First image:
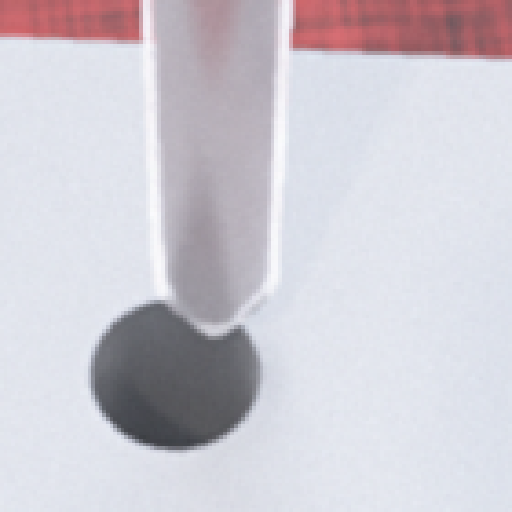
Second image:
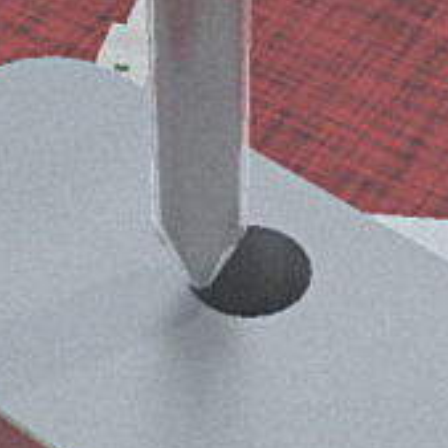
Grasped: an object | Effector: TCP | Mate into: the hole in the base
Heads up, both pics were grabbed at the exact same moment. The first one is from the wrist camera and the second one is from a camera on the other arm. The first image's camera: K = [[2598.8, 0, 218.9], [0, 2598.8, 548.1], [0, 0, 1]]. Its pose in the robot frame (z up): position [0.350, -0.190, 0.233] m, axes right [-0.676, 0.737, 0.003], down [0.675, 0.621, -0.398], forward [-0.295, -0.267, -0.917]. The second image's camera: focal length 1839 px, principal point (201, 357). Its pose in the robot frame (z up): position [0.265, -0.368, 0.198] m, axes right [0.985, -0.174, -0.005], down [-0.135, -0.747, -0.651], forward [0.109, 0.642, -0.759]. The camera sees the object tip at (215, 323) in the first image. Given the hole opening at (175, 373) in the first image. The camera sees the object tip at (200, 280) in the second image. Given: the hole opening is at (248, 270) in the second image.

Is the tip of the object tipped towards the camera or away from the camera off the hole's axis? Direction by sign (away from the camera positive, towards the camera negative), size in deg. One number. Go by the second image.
0
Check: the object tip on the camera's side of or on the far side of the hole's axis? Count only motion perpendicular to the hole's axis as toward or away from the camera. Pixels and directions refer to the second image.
camera's side
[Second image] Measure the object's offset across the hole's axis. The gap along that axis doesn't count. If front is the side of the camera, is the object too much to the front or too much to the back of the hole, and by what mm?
Too much to the front, 1.5 mm.
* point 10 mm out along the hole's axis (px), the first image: (173, 305)
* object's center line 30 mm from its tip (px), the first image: (216, 88)
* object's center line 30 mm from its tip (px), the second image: (198, 33)
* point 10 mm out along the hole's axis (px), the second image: (250, 195)
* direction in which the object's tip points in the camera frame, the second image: [0.01, 0.65, 0.76]
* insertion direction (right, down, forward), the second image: [0.01, 0.65, 0.76]
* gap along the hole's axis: 0.2 mm
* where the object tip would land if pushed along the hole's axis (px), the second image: (200, 281)
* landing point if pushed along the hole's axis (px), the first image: (215, 324)
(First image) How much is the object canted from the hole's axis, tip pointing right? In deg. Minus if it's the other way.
0
